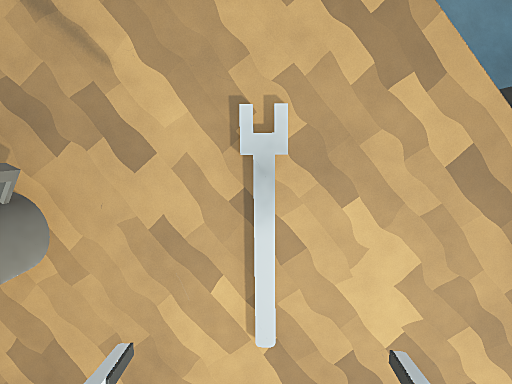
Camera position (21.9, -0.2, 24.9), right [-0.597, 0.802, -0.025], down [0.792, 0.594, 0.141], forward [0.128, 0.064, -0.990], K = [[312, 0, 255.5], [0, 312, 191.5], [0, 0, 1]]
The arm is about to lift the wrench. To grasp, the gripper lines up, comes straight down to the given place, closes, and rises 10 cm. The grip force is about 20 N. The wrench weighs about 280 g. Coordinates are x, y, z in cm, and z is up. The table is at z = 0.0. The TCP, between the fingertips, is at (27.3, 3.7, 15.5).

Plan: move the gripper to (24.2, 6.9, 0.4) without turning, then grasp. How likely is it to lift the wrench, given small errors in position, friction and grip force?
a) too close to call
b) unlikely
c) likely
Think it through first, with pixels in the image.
Open fingertips: (265, 223) and (370, 225)
Their height above the table: 0.4 cm
Way in: a finger hits the wrench at (265, 222).
Answer: b

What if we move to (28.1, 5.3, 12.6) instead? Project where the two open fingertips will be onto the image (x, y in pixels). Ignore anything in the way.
(182, 339) and (378, 345)

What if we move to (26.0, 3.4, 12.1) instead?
(176, 272) and (371, 277)

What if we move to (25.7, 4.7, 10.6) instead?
(211, 271) and (386, 275)

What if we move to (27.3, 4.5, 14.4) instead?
(163, 341) and (392, 347)
